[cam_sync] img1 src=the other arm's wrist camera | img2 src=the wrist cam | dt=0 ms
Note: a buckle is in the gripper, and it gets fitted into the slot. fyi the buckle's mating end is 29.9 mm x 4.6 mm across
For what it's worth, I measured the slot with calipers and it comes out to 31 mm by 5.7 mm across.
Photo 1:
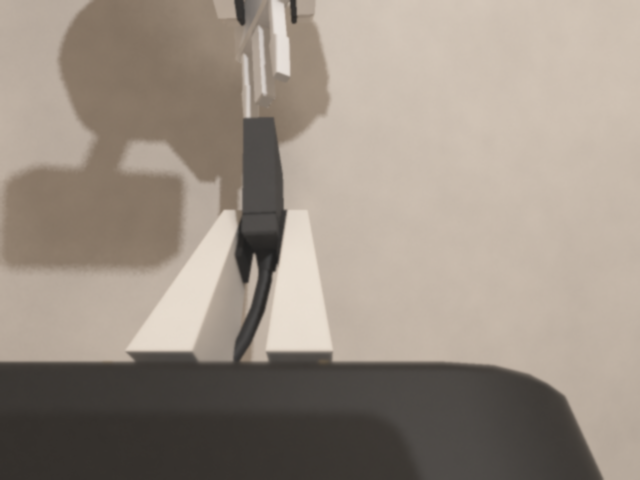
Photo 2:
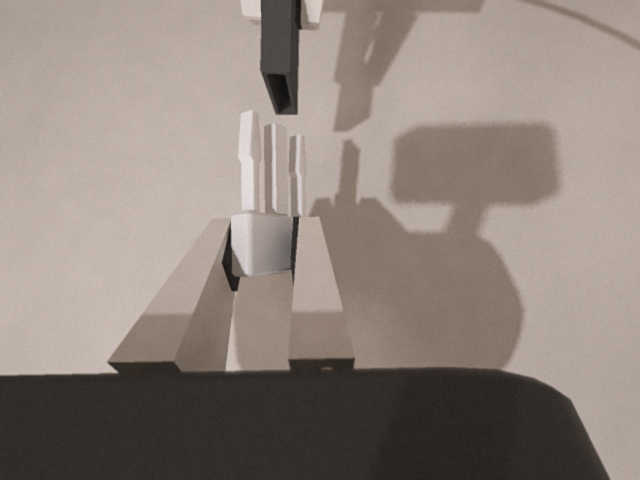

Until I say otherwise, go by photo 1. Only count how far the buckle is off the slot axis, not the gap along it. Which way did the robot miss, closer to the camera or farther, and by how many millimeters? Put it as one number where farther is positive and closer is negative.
-8 mm
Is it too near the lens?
Yes
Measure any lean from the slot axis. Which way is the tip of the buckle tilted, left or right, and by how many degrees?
Right, 2 degrees
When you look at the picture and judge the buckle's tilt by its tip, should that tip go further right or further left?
The tip should go further left.
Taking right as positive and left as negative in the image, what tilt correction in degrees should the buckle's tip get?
-2°
